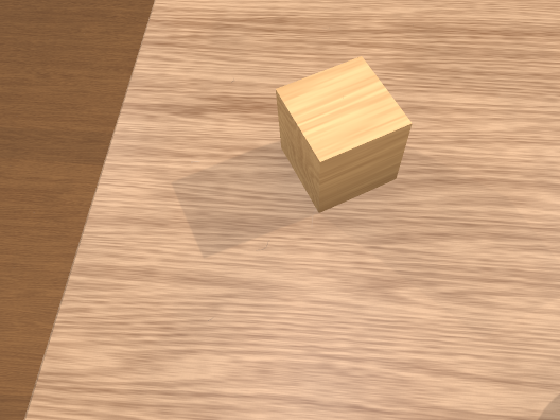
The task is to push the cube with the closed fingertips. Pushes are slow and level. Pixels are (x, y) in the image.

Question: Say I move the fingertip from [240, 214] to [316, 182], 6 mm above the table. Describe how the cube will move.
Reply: It slides, and turns counterclockwise by about 15° (seen from above).
